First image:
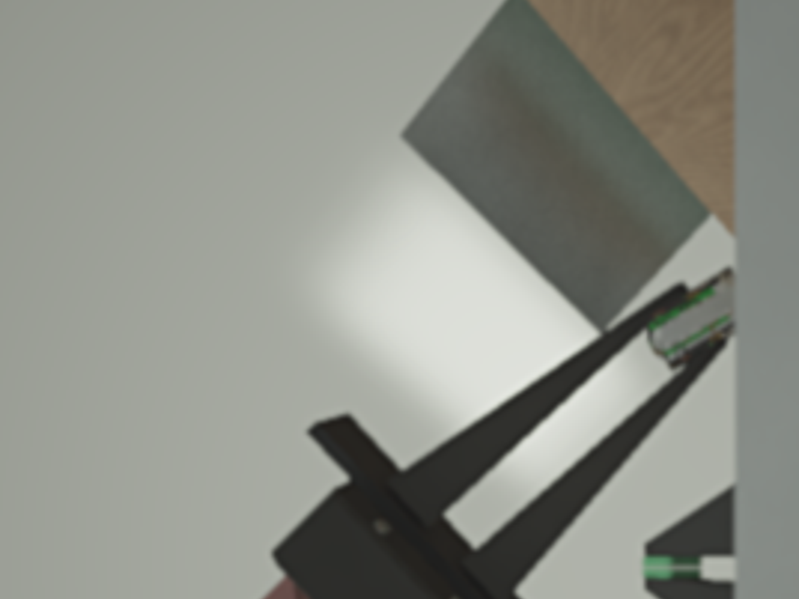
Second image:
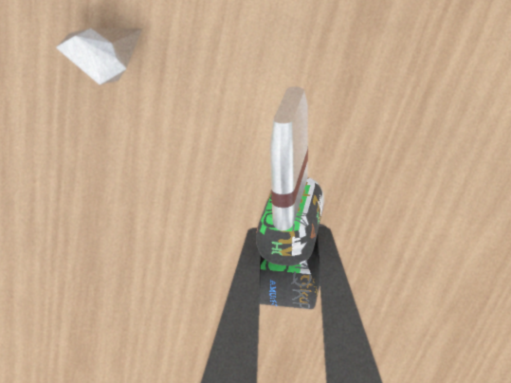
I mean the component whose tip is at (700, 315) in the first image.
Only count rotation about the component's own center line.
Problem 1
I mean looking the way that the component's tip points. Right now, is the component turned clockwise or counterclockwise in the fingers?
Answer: Counterclockwise
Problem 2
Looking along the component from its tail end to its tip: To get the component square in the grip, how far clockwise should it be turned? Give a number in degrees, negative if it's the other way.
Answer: 11
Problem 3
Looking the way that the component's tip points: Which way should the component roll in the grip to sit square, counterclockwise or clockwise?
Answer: Clockwise
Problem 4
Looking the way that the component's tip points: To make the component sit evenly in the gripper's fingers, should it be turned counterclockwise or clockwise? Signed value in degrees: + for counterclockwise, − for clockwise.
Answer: -11
